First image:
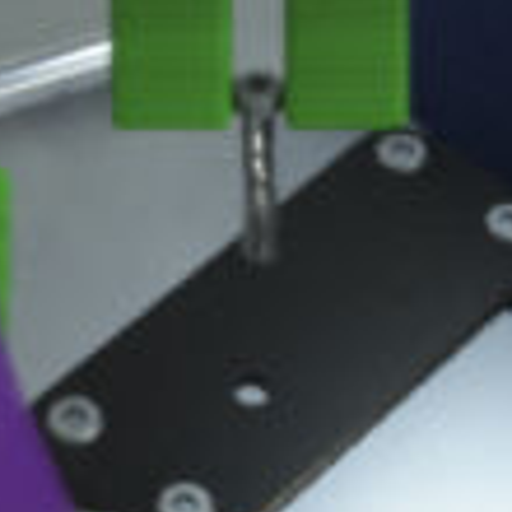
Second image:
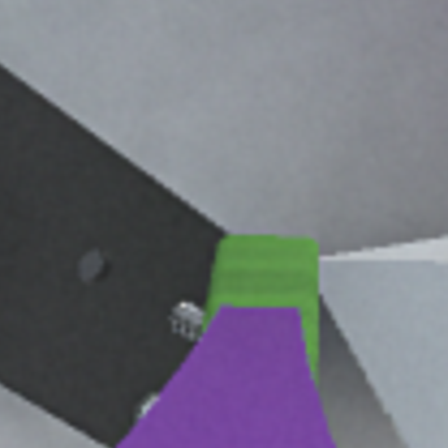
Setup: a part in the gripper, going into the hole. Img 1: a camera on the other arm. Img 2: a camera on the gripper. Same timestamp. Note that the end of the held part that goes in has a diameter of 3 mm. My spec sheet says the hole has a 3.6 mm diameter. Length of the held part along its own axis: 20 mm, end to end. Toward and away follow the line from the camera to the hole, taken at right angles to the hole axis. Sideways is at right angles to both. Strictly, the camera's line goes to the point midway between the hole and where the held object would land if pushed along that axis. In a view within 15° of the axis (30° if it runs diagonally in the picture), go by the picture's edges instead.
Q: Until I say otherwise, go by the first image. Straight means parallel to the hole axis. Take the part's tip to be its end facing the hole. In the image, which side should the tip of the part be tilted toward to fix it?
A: Left
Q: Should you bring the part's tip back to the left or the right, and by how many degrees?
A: The left, 4°
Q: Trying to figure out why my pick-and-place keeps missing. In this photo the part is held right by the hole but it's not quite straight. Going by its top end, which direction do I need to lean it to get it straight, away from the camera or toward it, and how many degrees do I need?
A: Toward the camera, 5°
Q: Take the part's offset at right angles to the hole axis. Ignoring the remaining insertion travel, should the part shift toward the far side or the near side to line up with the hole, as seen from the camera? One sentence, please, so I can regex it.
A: It should shift toward the near side.
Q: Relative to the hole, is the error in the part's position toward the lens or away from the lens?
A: Away from the lens
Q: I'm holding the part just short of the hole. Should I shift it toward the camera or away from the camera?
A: I should shift it toward the camera.
